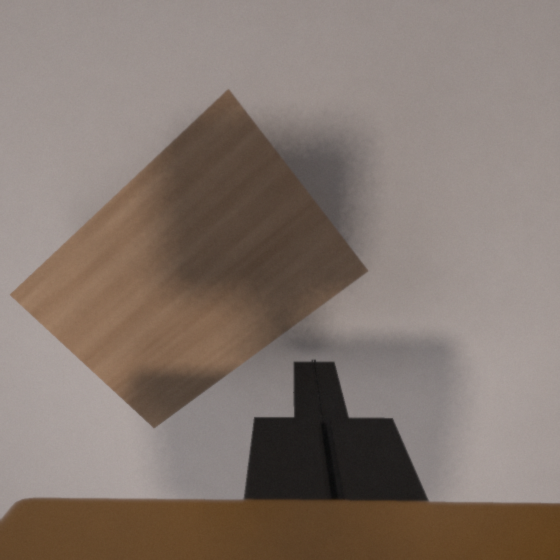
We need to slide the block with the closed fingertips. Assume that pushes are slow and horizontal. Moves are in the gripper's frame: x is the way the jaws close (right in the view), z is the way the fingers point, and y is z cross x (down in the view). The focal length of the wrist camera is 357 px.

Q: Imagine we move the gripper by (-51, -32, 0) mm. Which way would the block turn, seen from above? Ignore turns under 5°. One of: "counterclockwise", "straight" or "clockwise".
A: clockwise

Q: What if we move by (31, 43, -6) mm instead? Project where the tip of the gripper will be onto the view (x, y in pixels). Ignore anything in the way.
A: (395, 485)

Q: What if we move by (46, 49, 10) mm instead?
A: (418, 466)

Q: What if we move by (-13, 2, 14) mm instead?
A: (276, 359)

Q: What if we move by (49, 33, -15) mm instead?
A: (459, 486)
